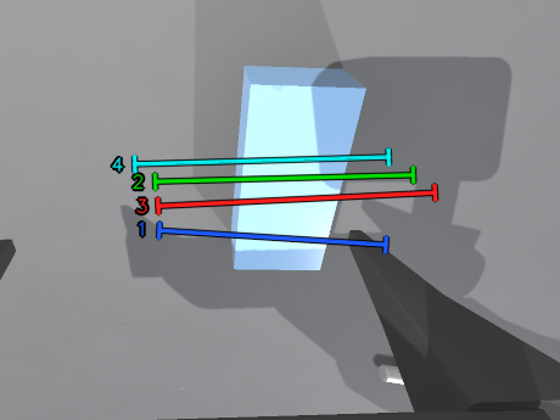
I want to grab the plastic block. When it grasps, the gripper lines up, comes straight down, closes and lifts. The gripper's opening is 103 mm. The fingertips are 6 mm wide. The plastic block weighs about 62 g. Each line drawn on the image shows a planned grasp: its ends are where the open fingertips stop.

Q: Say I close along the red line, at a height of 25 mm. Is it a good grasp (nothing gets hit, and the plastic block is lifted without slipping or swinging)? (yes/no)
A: no
